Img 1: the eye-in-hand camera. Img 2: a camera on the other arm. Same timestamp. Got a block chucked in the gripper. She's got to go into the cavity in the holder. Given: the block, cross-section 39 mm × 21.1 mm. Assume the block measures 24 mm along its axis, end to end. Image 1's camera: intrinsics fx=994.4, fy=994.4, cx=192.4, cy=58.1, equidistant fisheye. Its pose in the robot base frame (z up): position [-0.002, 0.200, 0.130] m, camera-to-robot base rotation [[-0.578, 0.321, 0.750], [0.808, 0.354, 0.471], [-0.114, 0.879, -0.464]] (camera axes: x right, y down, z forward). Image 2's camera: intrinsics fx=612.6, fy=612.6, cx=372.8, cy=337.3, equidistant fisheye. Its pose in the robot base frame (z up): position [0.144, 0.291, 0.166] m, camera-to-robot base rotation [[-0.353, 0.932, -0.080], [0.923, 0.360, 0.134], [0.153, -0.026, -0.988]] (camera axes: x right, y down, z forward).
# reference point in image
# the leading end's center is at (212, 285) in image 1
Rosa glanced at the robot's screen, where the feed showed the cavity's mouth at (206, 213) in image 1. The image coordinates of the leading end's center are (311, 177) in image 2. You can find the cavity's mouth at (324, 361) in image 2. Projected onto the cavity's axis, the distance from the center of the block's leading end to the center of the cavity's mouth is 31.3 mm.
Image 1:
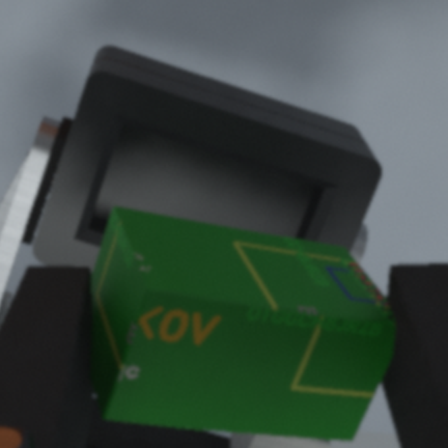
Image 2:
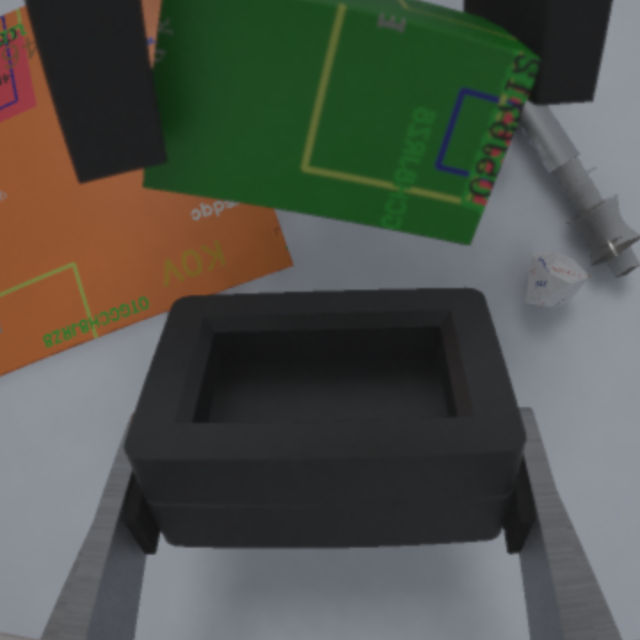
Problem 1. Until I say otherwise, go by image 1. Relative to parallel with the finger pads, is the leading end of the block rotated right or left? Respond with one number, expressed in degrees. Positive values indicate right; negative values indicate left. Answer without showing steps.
-14
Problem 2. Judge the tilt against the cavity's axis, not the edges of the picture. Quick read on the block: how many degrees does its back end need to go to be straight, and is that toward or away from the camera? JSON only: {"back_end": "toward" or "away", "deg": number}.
{"back_end": "toward", "deg": 7}
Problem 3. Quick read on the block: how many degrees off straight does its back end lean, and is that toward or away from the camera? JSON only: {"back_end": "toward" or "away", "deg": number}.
{"back_end": "away", "deg": 7}
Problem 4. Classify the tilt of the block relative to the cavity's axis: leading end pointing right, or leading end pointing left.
left
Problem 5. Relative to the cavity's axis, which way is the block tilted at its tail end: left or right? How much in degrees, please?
right, 13°
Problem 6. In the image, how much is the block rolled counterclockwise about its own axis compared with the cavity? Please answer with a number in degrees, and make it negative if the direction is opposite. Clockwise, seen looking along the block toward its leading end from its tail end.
1
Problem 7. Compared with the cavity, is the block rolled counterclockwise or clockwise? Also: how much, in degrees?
counterclockwise, 1°
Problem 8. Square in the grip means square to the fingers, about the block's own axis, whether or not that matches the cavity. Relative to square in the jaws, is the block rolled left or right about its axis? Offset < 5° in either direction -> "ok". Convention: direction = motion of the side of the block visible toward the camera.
right
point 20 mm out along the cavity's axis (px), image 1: (210, 257)
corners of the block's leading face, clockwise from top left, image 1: (113, 204), (344, 246), (299, 355), (75, 324)
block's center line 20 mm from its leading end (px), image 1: (251, 357)
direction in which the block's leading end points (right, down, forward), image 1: [-0.25, -0.30, 0.92]
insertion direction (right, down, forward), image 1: [-0.02, -0.21, 0.98]
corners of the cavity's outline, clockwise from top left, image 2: (212, 323), (440, 317), (459, 407), (189, 413)
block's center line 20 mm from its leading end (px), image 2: (347, 28)
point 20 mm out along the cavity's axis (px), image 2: (316, 252)
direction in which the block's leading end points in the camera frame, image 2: [-0.25, 0.75, 0.61]
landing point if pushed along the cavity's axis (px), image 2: (324, 361)
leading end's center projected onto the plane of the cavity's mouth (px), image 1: (206, 213)
